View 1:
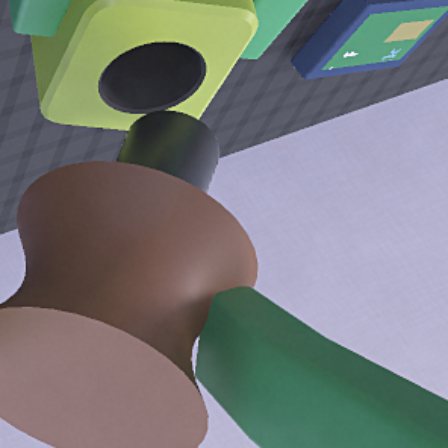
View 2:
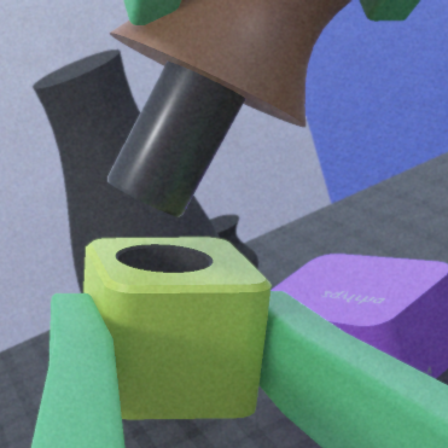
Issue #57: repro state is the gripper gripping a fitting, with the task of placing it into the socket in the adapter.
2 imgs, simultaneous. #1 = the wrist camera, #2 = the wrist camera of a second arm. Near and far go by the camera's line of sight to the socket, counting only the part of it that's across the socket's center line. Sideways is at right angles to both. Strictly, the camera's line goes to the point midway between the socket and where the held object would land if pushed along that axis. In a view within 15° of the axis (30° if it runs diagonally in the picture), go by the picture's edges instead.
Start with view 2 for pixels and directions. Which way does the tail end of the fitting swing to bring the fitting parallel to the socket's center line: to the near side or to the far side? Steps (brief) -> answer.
If it were straight, the fitting would be seen about 76° from end-on
It's seen about 86° from end-on
Its tail end leans 86 - 76 = 10° to the far side, so its tip points to the near side
Final answer: near side
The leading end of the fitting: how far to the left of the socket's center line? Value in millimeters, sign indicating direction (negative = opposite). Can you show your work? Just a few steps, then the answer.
Tip at (143,198), socket at (163,257)
Gap along the axis ≈ 9.7 mm
Pushed straight in, it lands at (139,252)
Its miss has a component of 24.7 px left
Scale that way ≈ 5.8 px/mm
Offset = 24.7 / 5.8 = 4.3 mm
Final answer: 4.3
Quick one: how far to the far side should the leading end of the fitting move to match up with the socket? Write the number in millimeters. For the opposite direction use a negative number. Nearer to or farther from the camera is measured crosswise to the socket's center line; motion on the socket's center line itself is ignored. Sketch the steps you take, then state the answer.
View 2: tip at (143,198), socket at (163,257)
View 1: tip at (174,143), socket at (151,79)
Let g be the gap along the axis, d the offset away from view 2's camera, and s the offset to the right in view 2
s ≈ -4.3 mm
In view 2 it looks 10.0 mm out along the axis: 0.96 g + 0.29 d = 10.0
In view 1 it looks 1.4 mm across the axis (right is positive): -0.68 d - 0.73 s = 1.4
Solving: g = 9.6 mm, d = 2.6 mm
Final answer: -2.6
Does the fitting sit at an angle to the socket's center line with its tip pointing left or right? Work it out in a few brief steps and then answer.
Tip at (143,198)
30 mm back along its center line: (229,35)
If it were straight, that would be at (156,18)
The difference has a component of 75.8 px right
At about 6.27 px/mm, that's 75.8 / 6.27 = 12.1 mm
Its tail end leans asin(12.1 / 30) = 24° that way, so its tip points left
Final answer: left
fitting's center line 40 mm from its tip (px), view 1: (94,343)
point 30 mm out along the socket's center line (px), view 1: (182,236)
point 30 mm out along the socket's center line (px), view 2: (178,81)
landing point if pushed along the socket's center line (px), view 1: (164,95)
